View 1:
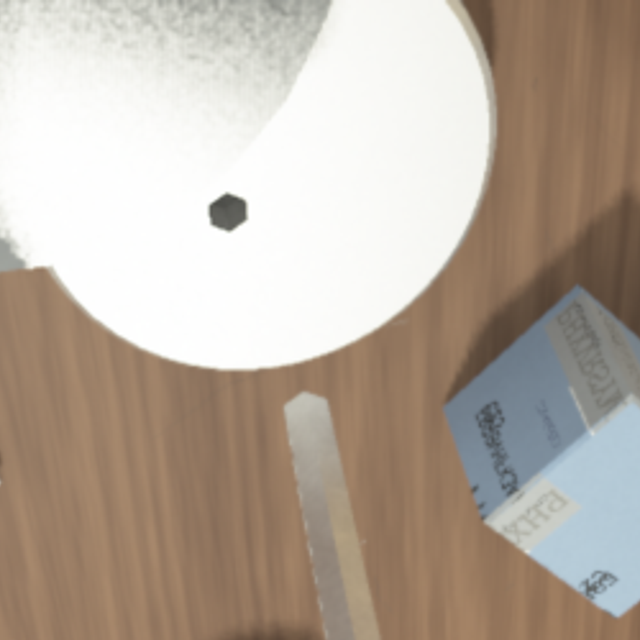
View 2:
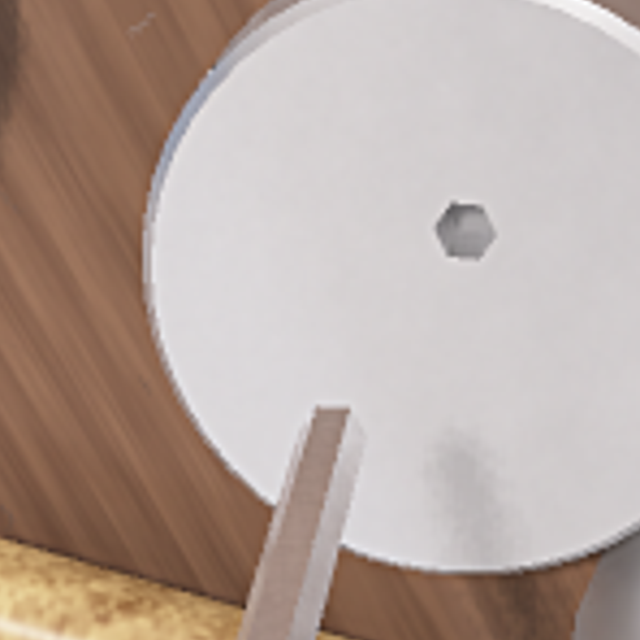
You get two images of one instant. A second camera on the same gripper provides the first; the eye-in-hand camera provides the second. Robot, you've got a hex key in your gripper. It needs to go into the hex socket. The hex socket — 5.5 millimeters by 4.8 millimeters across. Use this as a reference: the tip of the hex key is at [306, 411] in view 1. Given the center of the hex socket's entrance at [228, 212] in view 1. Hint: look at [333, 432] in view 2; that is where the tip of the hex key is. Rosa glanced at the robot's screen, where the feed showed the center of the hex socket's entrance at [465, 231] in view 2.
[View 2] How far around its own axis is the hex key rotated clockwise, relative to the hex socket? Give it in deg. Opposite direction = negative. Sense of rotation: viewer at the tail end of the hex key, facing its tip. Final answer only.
-2
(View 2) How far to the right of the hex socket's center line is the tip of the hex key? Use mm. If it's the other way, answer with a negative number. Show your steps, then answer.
Tip at [333, 432], hex socket at [465, 231]
Gap along the axis ≈ 38.3 mm
Pushed straight in, it lands at [419, 227]
Its miss has a component of 44.2 px left
Scale that way ≈ 11.83 px/mm
Offset = 44.2 / 11.83 = 3.7 mm
Final answer: -3.7
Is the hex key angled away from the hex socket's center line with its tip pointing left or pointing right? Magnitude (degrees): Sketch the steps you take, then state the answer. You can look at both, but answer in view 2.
Tip at [333, 432]
20 mm back along its center line: [292, 580]
If it were straight, that would be at [275, 570]
The difference has a component of 19.1 px right
At about 15.23 px/mm, that's 19.1 / 15.23 = 1.3 mm
Its tail end leans asin(1.3 / 20) = 4° that way, so its tip points left
Final answer: 4° left
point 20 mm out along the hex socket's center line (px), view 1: [249, 303]
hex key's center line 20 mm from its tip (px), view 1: [329, 526]
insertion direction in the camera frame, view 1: [-0.10, -0.71, 0.69]
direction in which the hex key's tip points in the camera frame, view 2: [0.15, -0.62, 0.77]
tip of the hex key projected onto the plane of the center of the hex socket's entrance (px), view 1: [258, 223]
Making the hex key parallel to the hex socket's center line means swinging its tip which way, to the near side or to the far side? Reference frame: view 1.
near side
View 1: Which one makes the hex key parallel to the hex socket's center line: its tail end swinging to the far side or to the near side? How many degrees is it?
3° to the far side
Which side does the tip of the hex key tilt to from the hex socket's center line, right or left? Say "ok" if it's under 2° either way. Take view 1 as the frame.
ok
